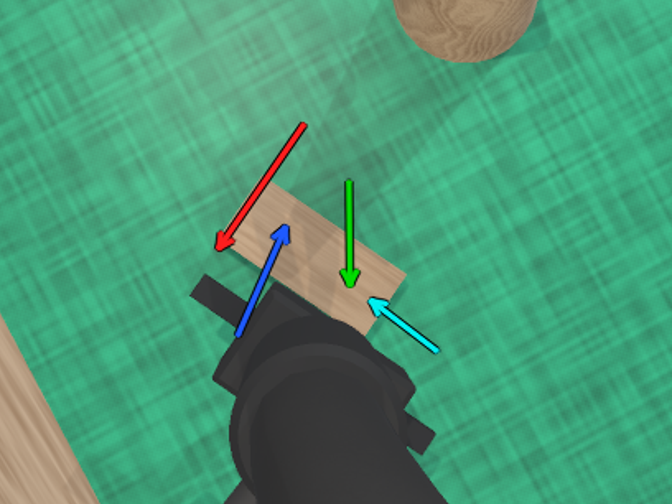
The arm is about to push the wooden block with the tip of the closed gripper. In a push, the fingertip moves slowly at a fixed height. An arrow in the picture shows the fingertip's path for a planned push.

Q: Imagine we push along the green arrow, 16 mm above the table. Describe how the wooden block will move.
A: It slides, and turns clockwise by about 30° (seen from above).
